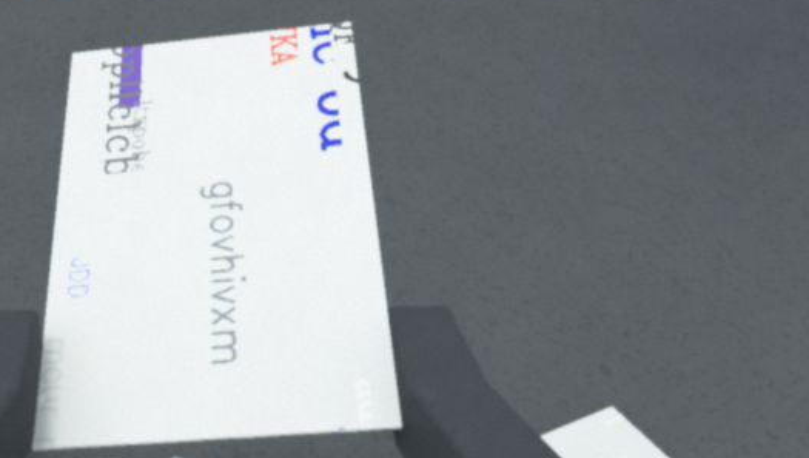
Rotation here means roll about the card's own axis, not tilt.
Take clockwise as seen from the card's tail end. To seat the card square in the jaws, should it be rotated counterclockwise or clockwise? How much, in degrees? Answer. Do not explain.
Clockwise, 7°

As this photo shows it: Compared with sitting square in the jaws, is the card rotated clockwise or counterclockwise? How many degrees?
Counterclockwise, 7°
